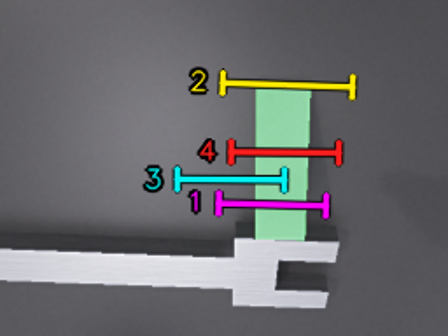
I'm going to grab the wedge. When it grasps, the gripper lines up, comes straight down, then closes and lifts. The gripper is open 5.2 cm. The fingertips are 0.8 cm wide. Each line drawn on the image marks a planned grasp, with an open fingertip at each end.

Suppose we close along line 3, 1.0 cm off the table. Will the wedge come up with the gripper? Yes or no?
No
